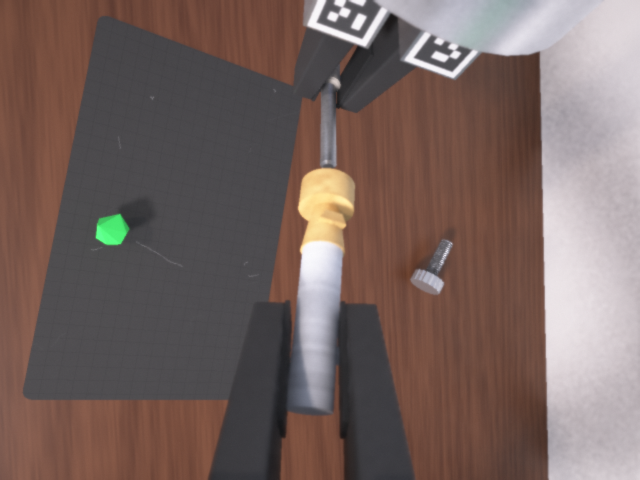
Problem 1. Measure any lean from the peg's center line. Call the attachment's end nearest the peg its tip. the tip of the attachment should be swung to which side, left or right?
left
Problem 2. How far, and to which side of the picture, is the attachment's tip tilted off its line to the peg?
4° to the right
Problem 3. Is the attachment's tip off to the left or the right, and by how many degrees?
The right, 4°
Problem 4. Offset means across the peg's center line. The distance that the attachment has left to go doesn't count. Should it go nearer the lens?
No
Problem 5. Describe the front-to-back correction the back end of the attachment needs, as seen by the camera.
Leaning away from the camera
